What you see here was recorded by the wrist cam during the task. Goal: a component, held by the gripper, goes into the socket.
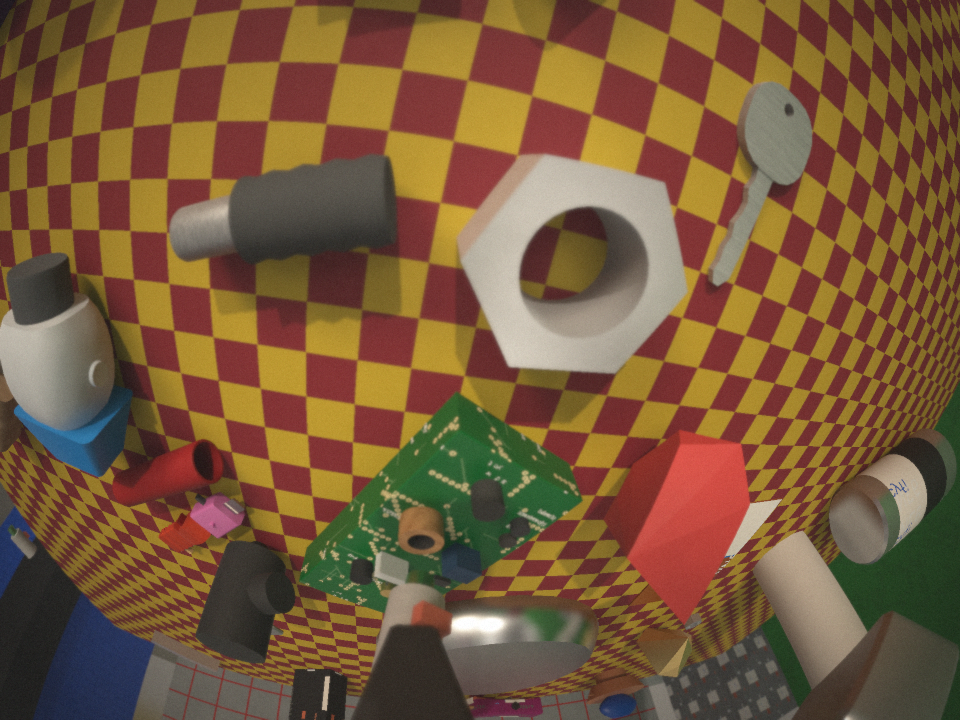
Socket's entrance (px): (421, 542)
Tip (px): (420, 578)
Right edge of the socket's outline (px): (434, 542)
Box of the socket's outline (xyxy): [407, 534, 434, 549]
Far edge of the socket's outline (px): (421, 549)
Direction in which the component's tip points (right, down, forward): [0.01, -0.34, 0.94]
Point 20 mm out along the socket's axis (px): (420, 610)
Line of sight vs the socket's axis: 55 deg
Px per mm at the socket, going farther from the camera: 2.1
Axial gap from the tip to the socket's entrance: 12 mm
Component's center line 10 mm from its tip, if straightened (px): (420, 615)
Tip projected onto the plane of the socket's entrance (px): (421, 537)
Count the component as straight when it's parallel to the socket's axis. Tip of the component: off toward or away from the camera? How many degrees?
Away, 9°
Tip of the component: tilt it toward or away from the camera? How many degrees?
Toward, 9°
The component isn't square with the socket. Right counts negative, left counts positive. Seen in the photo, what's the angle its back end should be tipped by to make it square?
-7°
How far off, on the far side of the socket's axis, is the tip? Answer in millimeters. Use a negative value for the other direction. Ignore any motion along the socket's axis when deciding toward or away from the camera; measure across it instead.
-2
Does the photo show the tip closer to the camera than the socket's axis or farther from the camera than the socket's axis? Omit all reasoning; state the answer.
Closer
